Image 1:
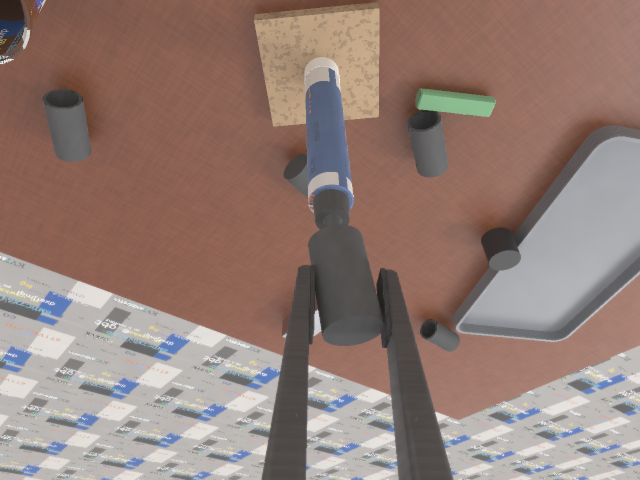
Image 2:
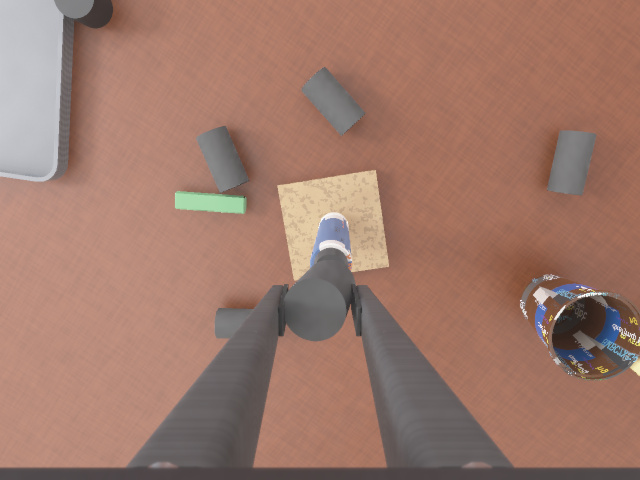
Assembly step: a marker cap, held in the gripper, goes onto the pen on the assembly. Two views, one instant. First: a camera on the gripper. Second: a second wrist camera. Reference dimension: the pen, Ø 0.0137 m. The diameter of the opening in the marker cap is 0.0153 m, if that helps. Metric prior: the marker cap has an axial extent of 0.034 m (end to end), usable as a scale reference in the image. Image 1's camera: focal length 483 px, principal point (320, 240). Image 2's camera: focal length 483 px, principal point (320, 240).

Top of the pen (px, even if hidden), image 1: (333, 233)
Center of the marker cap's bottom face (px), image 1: (335, 241)
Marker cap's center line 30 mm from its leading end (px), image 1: (351, 320)
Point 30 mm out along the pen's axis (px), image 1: (338, 304)
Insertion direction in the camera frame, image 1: [-0.03, -0.74, 0.68]
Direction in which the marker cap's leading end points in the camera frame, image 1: [-0.14, -0.78, 0.61]
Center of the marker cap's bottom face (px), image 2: (329, 285)
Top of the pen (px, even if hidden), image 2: (330, 274)
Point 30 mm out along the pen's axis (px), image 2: (328, 299)
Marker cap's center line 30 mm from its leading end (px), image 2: (316, 306)
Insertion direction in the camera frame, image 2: [0.04, -0.18, 0.98]
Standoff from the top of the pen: 6.1 mm
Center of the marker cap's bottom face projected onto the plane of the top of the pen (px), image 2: (329, 280)
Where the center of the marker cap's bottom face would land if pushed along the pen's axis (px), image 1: (334, 228)
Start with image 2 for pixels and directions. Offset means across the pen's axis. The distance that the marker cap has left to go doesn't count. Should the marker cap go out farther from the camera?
No
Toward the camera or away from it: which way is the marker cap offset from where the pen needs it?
Away
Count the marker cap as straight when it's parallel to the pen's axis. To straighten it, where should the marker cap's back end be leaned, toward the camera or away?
It should be leaned away from the camera.
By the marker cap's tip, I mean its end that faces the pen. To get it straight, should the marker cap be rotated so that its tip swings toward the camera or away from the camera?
Toward the camera
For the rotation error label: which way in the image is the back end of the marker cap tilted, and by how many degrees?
Left, 7°
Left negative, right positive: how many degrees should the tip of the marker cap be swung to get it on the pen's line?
-7°
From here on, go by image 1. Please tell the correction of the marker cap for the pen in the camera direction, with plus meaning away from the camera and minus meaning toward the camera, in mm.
+2.4 mm
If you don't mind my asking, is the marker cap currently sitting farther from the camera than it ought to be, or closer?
closer
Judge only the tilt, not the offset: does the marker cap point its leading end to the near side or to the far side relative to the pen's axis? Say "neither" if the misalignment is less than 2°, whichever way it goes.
Near side
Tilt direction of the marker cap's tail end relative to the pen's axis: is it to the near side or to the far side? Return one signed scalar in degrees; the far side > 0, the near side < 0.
+5
